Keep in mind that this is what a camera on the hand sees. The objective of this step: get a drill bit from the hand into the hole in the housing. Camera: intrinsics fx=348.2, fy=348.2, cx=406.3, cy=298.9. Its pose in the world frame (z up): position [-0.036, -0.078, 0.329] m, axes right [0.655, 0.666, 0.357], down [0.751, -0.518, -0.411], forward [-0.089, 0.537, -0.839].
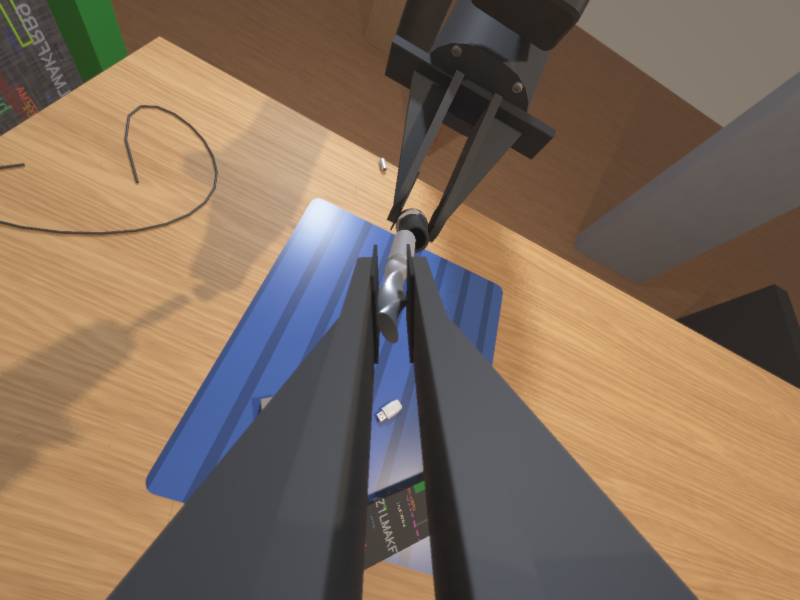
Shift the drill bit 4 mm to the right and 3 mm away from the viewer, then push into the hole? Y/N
No. Tilt the drill bit's back end 4.9° to the right and 2.8° away from the viewer, pivoting on its leading end. Then make that move, and guide it straight in.
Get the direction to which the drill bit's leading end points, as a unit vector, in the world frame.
[-0.37, 0.74, -0.56]
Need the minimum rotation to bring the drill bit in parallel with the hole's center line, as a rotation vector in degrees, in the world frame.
[-2, 2, 5]
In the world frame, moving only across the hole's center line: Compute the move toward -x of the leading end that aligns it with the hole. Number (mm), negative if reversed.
-4
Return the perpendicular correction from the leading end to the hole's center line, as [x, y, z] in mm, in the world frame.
[4.3, 2.7, -0.2]
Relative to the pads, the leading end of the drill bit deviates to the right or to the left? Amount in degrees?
5.3° right
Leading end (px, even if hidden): (404, 239)
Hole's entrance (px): (414, 239)
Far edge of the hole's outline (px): (416, 249)
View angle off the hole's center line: 18.4°
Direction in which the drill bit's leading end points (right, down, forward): [0.05, -0.43, 0.90]
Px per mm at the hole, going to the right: 2.3
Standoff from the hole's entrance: 7 mm
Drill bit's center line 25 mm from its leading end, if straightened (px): (407, 262)
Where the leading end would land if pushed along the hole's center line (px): (404, 234)
